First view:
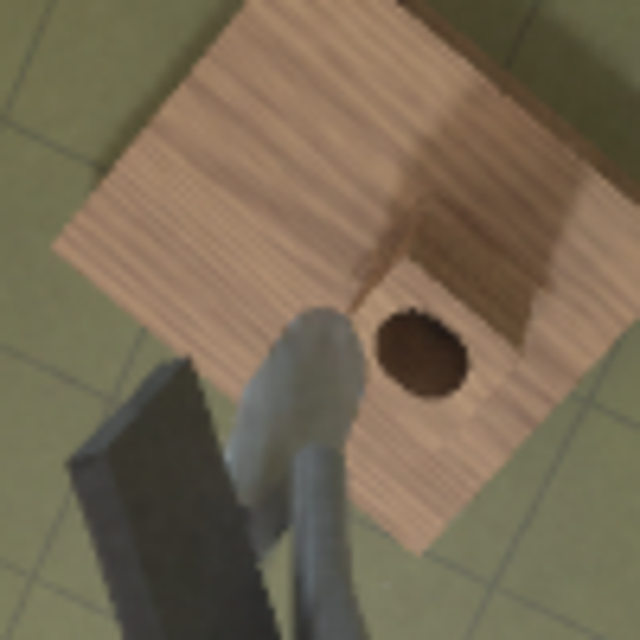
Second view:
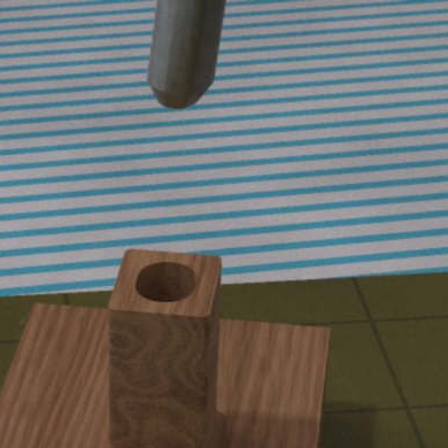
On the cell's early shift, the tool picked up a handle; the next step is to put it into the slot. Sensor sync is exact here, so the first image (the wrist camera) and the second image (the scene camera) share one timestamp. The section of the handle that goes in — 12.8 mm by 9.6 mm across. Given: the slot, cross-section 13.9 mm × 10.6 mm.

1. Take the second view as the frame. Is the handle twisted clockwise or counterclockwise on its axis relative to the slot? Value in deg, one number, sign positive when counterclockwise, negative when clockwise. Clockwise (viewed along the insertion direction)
-32

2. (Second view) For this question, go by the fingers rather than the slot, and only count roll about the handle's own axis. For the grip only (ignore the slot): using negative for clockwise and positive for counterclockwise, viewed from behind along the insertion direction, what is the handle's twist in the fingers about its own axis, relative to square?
18°

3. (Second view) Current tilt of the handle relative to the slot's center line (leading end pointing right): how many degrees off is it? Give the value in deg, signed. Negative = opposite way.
-6

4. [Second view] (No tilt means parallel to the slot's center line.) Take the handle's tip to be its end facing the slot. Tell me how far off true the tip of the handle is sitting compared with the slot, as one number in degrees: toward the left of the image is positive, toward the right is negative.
6°

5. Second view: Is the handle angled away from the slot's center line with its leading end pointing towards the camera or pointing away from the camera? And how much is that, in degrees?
0 degrees

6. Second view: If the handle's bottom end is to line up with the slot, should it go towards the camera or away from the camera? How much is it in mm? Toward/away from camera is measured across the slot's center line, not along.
towards, 11 mm

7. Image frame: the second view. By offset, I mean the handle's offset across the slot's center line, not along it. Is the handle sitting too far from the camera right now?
Yes
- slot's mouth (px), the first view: (421, 354)
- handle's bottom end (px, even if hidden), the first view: (327, 354)
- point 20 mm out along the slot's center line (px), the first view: (405, 392)
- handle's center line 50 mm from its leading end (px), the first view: (289, 429)
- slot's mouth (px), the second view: (166, 281)
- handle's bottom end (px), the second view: (177, 100)
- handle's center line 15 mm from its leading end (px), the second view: (188, 20)
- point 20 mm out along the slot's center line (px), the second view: (167, 182)
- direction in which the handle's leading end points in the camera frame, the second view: [-0.11, 0.82, 0.56]
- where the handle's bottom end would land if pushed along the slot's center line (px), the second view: (174, 250)
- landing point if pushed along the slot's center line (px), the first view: (359, 301)
